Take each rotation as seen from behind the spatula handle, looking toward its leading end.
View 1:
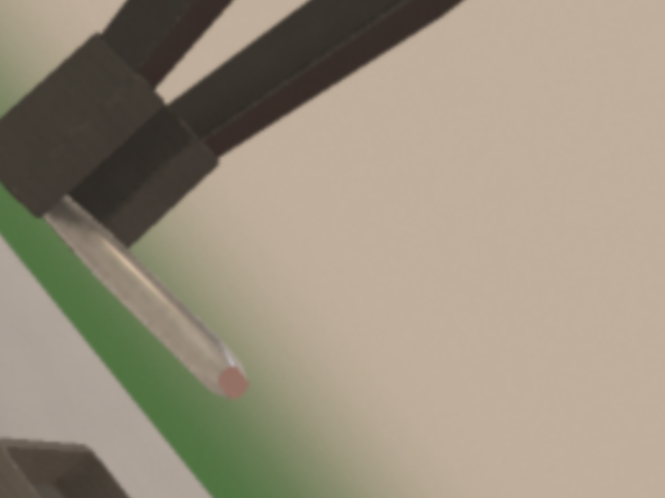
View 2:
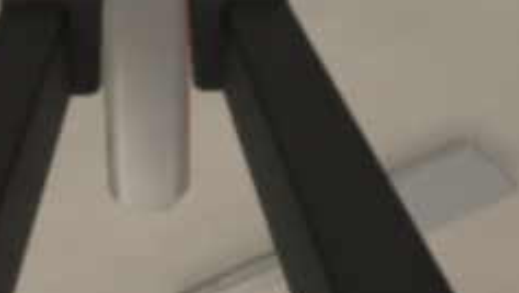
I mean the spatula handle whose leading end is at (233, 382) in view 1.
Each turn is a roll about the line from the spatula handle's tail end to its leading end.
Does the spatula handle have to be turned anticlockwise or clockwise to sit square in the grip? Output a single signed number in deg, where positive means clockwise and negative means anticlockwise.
+5
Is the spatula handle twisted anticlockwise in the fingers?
Yes
